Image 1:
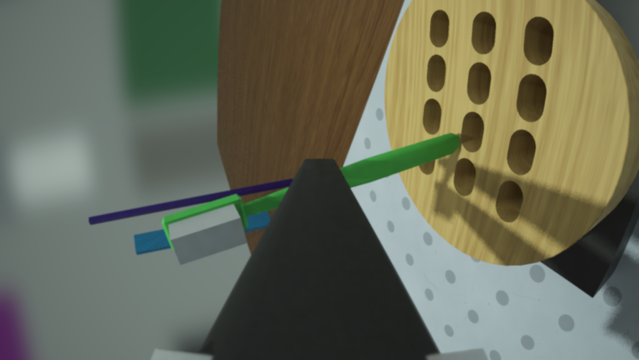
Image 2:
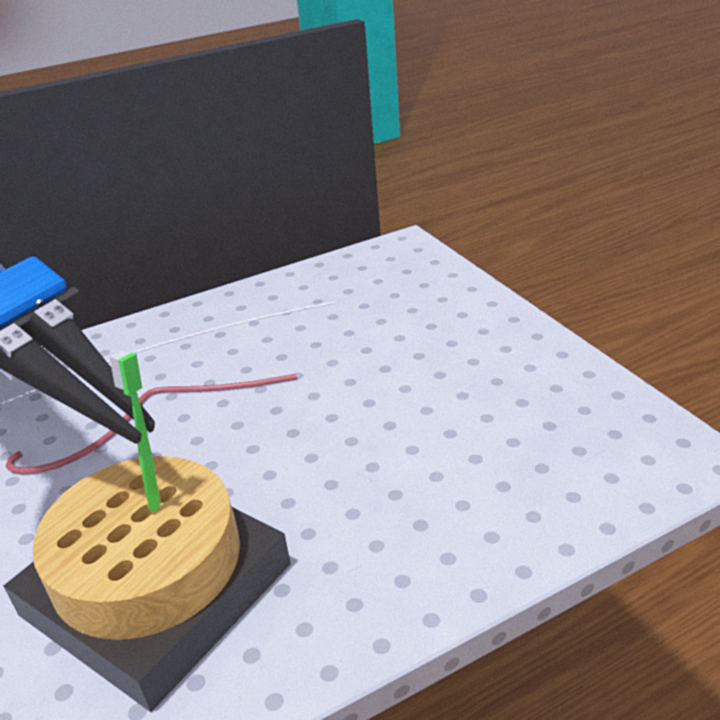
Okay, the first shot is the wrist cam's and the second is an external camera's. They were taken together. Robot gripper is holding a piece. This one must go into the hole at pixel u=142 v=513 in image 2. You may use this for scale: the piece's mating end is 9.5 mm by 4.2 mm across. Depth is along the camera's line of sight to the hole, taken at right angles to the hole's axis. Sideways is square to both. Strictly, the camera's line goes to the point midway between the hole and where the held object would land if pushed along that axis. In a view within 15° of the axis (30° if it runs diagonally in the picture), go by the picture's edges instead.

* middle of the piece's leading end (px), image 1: (457, 141)
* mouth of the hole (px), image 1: (472, 132)
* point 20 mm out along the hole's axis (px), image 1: (439, 136)
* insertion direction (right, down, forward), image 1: [0.90, -0.17, 0.40]
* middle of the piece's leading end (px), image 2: (155, 510)
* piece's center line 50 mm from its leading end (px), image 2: (144, 449)
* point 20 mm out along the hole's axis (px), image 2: (135, 492)
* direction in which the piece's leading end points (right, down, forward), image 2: [0.01, 0.87, 0.49]
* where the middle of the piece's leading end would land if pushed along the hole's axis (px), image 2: (155, 511)
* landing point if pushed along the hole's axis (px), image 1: (459, 140)

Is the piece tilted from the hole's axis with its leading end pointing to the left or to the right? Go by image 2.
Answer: left

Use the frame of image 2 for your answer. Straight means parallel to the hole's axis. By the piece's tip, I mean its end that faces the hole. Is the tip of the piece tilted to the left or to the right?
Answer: The tip is tilted to the left.

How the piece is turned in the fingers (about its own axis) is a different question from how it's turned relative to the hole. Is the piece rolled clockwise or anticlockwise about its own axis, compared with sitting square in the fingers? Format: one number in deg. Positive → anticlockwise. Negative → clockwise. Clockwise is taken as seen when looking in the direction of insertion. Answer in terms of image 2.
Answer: 0

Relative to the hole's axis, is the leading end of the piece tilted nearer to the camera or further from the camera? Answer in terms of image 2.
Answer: nearer

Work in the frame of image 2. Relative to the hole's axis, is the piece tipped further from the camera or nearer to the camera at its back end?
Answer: further

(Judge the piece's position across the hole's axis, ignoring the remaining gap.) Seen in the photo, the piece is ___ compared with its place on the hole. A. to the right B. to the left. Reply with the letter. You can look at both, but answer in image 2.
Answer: A

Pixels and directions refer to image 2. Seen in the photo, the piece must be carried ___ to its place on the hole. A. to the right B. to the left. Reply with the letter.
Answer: B

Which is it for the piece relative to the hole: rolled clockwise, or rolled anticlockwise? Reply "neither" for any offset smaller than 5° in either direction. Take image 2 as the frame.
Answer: neither
